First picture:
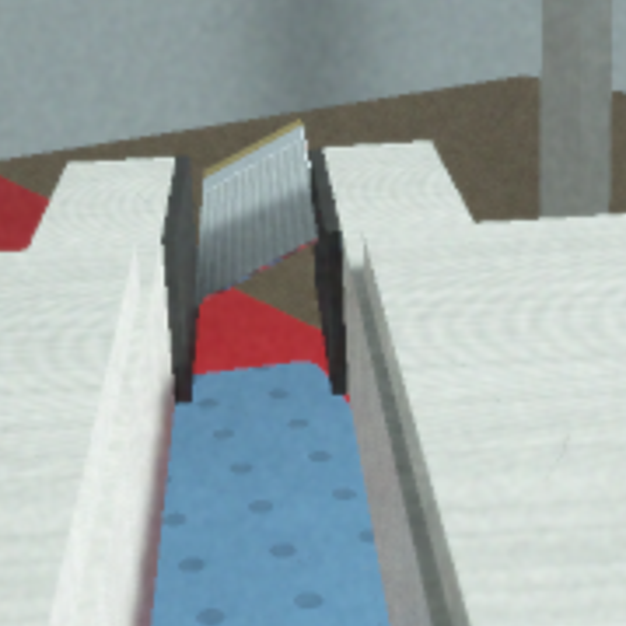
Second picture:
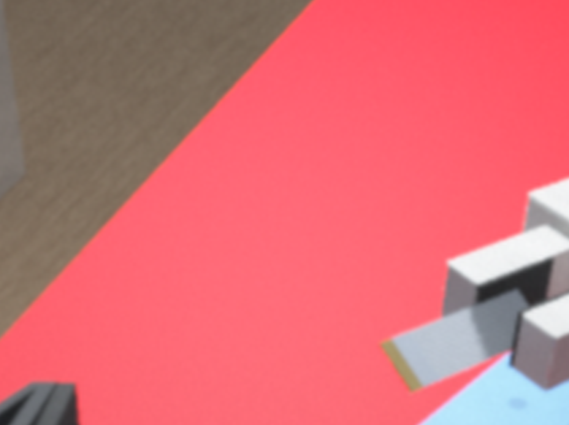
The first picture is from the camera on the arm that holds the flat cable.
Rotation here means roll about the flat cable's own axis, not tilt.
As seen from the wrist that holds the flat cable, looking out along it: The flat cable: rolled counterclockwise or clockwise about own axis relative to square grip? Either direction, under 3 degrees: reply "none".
counterclockwise
